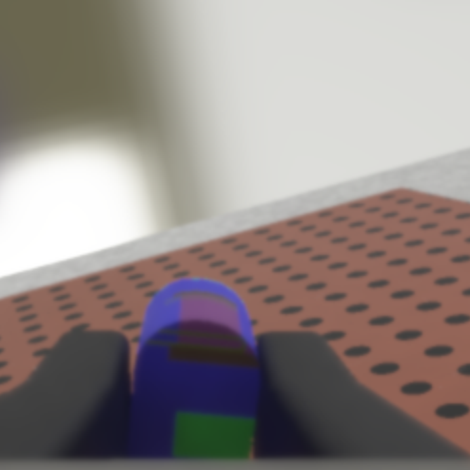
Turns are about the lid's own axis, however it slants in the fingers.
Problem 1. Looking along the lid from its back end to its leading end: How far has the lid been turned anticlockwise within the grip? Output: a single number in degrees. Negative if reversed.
-5
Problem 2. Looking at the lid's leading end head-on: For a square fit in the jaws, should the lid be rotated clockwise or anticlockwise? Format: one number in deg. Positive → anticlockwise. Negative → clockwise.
-5
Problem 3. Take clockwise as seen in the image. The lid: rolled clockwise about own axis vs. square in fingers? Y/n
yes
